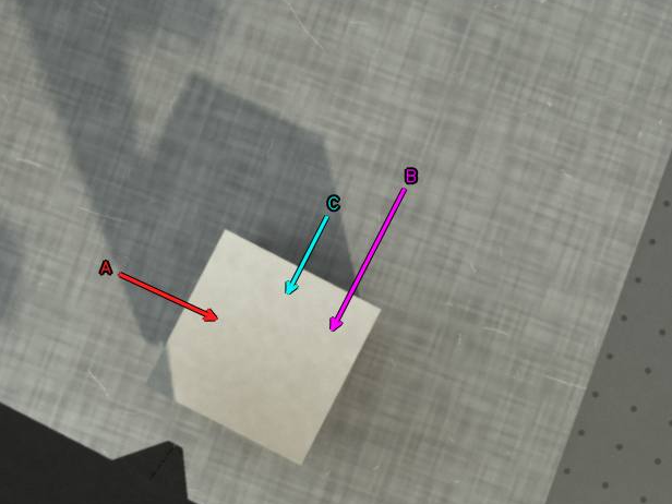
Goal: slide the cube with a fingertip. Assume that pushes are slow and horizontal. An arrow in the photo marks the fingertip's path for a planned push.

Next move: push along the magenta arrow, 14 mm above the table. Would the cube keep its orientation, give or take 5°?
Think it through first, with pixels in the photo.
The push goes from [404, 189] to [332, 328].
In the photo, it goes mostly down.
The center of mass is at [264, 342].
The push's line passes right of the center of mass.
Pushing down, right of the center of mass, turns it clockwise.
Answer: No
